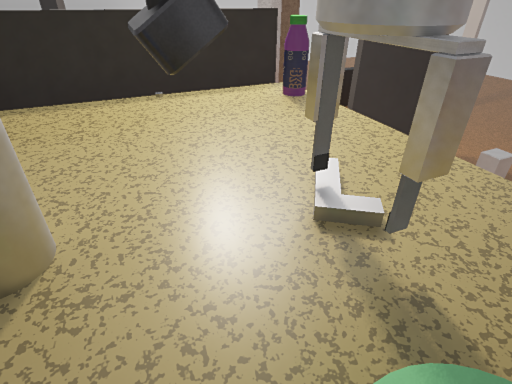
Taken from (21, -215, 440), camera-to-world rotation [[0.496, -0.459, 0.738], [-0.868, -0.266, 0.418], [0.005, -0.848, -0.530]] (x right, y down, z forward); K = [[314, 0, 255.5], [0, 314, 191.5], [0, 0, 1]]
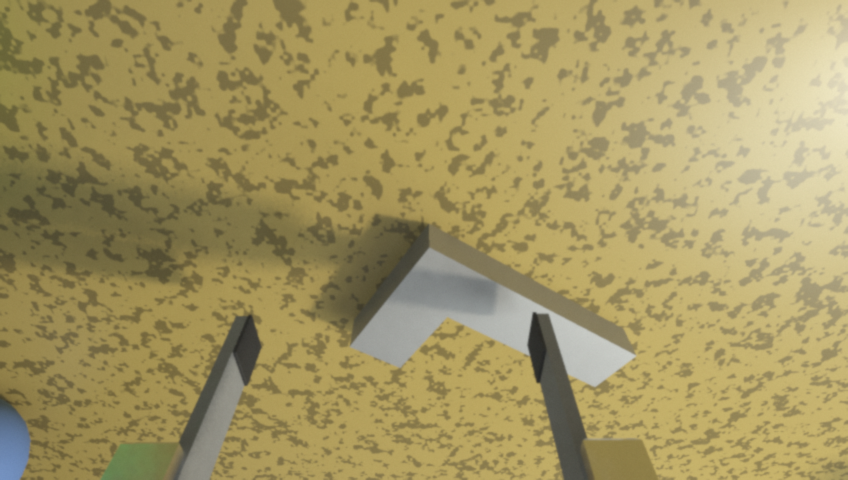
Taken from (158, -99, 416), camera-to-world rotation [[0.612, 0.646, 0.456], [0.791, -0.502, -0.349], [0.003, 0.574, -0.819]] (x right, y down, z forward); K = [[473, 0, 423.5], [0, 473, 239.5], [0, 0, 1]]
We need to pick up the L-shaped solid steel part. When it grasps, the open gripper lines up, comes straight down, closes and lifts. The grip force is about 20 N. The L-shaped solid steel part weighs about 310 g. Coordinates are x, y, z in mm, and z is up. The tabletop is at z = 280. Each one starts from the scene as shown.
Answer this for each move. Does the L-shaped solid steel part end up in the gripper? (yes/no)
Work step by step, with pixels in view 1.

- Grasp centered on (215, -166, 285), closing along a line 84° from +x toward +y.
Open fingertips: (276, 209) and (382, 253)
Their height above the table: 5 mm
Way in: clear.
Between the pads: nothing. They close 5 mm to the side of it.
Answer: no

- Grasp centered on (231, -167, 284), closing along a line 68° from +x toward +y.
Open fingertips: (293, 196) and (379, 249)
Their height above the table: 4 mm
Way in: clear.
The fingers overlap it by 10 mm from their tips.
They only catch its edge, so the first finger pushes it aside.
Answer: no
